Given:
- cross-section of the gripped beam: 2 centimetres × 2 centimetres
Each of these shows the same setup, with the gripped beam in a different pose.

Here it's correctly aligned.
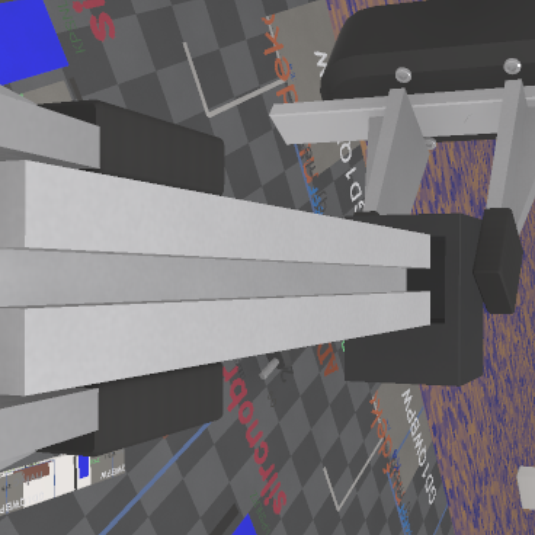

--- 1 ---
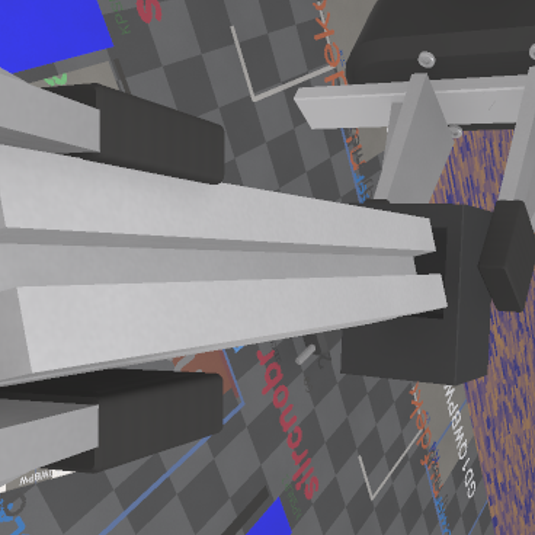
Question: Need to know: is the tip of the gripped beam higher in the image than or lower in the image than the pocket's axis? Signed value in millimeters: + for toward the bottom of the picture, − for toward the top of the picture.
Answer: 0.2

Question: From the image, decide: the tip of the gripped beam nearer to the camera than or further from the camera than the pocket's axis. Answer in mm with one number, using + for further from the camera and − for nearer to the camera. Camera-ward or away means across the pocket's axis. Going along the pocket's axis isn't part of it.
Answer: 0.0

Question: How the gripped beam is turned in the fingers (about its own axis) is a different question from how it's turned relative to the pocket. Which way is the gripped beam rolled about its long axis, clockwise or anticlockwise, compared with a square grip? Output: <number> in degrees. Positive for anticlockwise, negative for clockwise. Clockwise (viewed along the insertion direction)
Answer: 12

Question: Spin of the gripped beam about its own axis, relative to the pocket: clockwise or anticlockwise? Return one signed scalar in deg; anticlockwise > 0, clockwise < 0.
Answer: 15

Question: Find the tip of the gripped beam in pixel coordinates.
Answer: [397, 272]

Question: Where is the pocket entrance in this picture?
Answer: [404, 271]

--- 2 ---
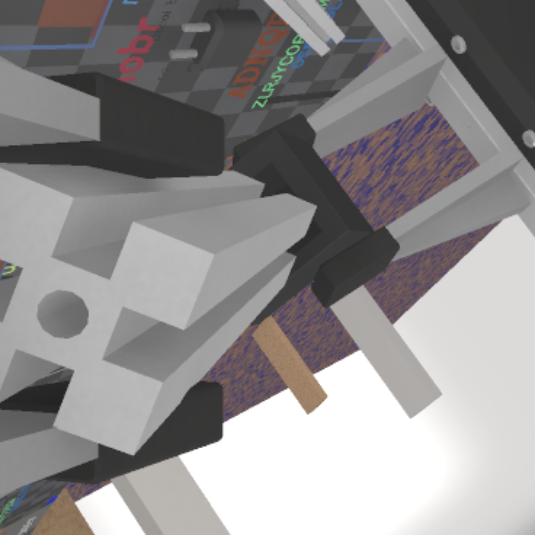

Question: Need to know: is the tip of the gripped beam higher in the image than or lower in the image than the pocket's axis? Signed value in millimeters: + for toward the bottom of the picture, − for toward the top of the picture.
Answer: 1.4

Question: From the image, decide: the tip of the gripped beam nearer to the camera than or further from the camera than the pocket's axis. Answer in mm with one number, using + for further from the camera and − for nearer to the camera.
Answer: -1.2

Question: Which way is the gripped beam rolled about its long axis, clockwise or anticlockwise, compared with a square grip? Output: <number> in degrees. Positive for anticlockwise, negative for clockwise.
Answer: -23

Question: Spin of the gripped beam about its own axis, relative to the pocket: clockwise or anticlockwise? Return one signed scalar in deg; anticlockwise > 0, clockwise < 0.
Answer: 29

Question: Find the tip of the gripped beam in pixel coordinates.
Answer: [259, 228]

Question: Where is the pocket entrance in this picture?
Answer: [264, 223]

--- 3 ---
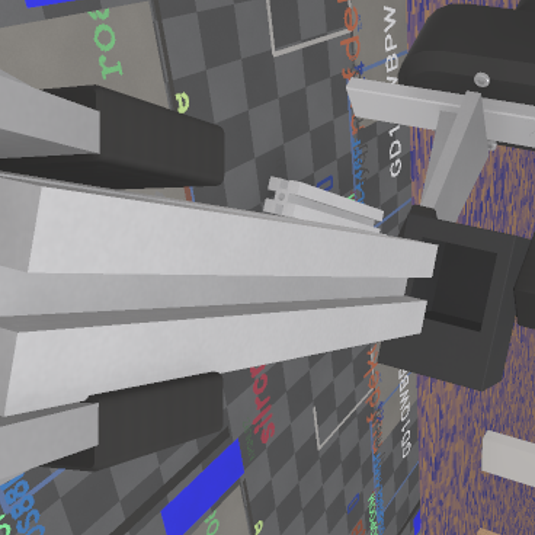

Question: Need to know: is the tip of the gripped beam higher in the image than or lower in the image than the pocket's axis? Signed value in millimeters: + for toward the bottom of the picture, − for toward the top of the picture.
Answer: -1.0

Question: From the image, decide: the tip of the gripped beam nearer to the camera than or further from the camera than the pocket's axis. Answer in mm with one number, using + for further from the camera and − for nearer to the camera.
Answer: 6.7

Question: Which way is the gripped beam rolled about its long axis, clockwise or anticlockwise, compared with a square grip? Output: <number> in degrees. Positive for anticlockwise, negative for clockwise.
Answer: -12

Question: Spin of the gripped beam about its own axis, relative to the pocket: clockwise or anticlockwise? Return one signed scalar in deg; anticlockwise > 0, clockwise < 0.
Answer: 1

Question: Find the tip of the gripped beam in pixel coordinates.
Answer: [388, 280]

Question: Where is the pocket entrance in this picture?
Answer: [451, 284]

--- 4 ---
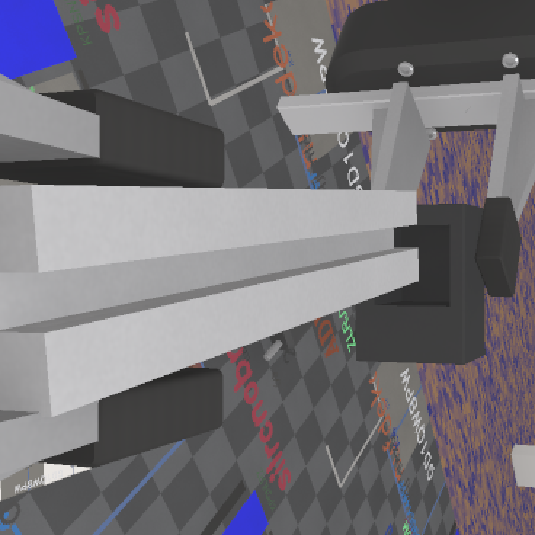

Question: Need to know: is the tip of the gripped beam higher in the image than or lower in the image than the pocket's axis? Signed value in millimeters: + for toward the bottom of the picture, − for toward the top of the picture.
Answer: -6.7

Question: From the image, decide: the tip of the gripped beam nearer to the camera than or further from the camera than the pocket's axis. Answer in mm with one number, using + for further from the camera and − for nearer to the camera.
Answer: 0.8

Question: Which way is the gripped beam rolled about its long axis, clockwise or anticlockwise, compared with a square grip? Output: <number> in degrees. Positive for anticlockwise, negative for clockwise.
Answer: 0

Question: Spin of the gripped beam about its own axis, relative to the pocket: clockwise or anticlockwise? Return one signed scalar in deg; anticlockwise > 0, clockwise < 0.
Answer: 0

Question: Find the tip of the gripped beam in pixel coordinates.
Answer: [375, 236]

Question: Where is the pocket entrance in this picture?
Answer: [411, 265]

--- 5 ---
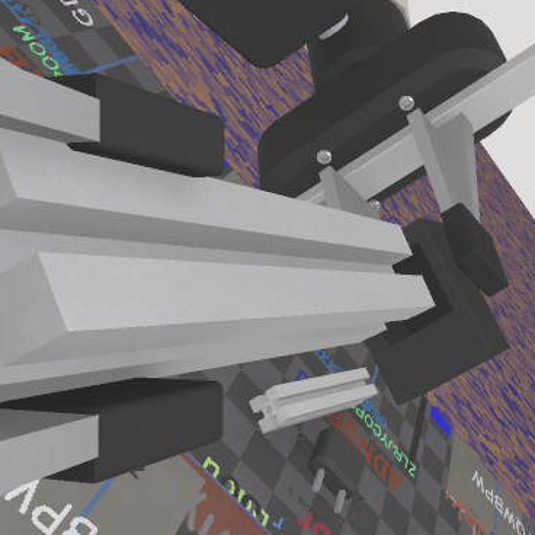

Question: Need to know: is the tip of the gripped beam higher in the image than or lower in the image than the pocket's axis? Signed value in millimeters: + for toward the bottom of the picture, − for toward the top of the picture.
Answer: -2.7

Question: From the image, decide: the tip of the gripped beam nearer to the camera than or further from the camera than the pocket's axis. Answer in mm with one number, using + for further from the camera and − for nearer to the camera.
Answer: -4.4

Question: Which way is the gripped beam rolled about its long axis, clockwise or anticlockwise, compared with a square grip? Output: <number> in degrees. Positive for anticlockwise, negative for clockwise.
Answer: 26

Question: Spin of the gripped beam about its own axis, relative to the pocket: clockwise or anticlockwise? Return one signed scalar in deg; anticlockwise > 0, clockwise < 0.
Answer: -4

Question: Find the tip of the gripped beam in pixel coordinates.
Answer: [379, 284]

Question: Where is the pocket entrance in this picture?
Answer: [403, 294]

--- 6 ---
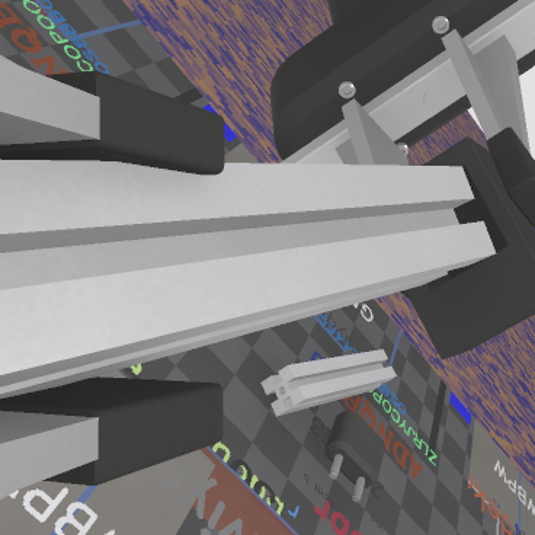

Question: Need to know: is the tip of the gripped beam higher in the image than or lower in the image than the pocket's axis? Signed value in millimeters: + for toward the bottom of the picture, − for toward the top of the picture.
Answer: 0.1

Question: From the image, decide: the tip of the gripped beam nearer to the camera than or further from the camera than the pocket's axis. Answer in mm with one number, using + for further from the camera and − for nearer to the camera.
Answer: 0.3

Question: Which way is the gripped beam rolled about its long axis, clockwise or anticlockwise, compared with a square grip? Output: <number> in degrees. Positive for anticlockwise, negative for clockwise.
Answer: 20

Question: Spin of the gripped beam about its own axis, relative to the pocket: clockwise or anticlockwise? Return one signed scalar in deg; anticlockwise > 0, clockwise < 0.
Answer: -9

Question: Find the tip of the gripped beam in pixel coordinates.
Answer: [441, 227]

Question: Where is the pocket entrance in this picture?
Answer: [447, 228]

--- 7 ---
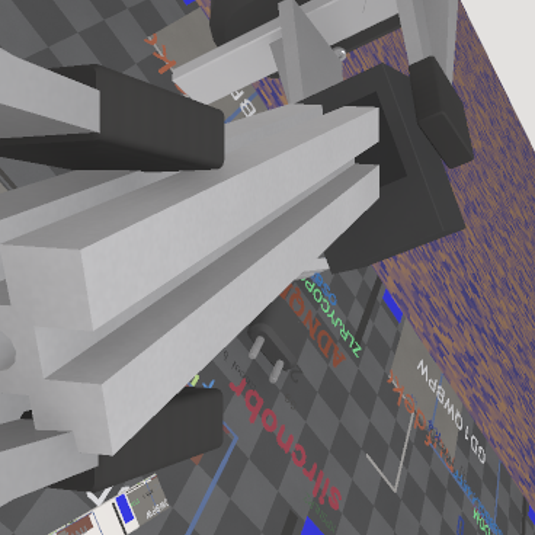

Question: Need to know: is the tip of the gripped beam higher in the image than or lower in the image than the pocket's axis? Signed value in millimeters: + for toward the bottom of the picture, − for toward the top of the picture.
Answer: 0.8

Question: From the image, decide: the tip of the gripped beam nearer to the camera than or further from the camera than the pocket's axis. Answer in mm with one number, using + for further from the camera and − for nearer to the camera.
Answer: 1.5

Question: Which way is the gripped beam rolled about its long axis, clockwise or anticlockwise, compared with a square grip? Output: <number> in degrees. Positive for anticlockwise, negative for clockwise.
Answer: -4

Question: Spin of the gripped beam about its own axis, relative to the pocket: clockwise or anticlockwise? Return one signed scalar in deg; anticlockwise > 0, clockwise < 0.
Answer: -25

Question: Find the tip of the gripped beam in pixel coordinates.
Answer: [335, 151]

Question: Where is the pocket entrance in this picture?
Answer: [352, 150]
